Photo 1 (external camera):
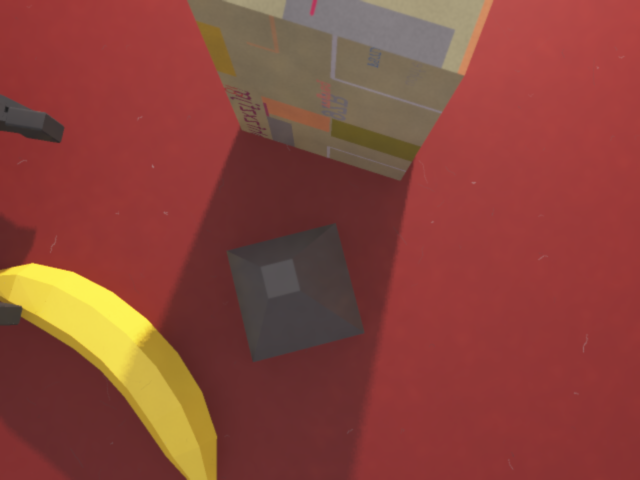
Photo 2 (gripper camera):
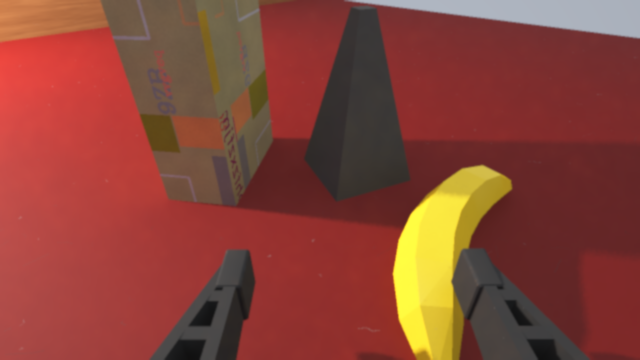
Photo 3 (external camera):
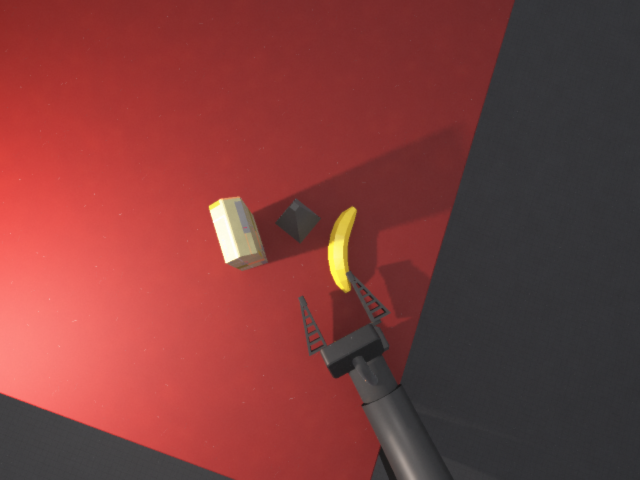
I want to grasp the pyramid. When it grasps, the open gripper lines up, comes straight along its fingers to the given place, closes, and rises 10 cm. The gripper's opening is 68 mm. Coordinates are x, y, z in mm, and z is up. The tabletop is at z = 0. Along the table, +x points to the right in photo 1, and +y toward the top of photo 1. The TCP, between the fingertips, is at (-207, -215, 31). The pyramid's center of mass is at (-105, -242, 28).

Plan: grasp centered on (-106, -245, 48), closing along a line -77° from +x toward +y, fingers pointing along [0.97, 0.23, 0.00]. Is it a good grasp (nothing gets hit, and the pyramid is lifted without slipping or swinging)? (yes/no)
yes
